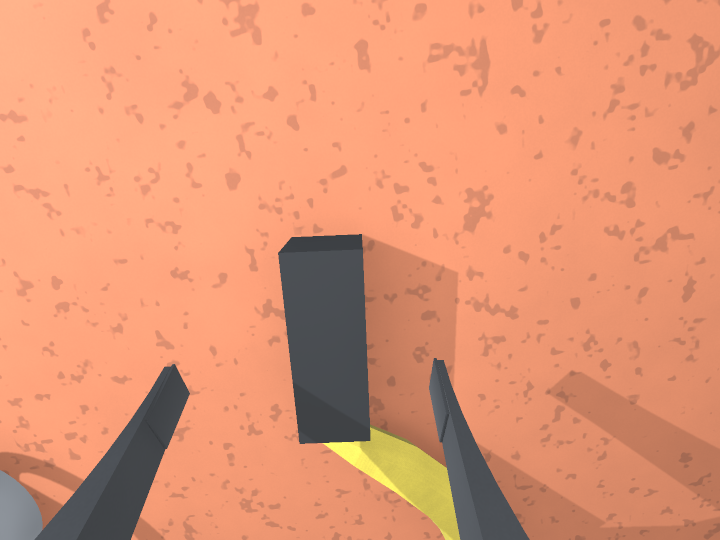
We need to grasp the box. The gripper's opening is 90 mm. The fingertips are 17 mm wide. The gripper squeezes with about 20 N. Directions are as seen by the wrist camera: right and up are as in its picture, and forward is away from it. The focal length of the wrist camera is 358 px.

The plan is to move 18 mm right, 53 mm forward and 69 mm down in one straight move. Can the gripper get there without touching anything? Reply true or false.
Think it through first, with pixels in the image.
Path of the gripper's tip: (307, 376) to (357, 479)
Height above the table: 45 mm to 15 mm
After 77 mm, a finger hits the banana at (441, 475).
Answer: false

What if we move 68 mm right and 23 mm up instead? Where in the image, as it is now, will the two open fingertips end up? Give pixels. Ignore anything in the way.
(369, 316) and (617, 310)

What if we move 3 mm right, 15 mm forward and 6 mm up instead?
(209, 354) and (432, 348)

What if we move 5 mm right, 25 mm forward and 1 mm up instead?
(223, 358) and (431, 353)

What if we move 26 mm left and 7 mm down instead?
(110, 398) and (358, 392)

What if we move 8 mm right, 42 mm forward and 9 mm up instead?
(243, 333) and (431, 328)

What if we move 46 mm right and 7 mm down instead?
(309, 397) and (557, 391)
